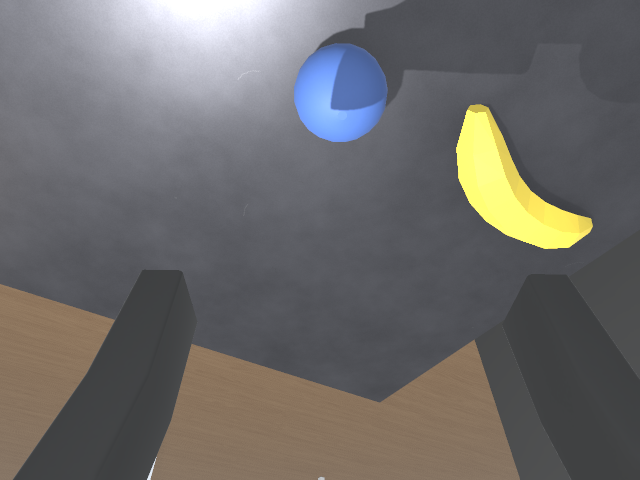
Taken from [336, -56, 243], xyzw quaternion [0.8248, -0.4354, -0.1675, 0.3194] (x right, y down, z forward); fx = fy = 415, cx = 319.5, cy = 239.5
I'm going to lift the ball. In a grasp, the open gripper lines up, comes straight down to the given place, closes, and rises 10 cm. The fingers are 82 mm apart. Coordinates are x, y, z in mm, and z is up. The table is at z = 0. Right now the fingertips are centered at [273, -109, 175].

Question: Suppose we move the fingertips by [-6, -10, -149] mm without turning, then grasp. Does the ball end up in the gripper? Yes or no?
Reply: Yes

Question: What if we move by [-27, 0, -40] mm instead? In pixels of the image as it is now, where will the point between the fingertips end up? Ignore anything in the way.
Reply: [300, 253]

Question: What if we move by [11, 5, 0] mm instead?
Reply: [364, 267]
